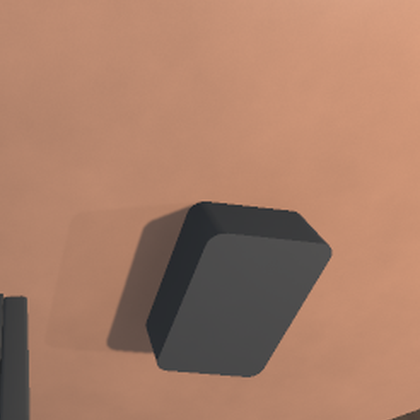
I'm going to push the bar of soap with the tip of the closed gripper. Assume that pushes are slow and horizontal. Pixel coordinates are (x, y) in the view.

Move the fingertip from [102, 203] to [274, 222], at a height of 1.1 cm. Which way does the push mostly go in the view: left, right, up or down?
right

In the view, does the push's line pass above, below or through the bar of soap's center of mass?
Above it

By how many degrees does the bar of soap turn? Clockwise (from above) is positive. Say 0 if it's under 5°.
37
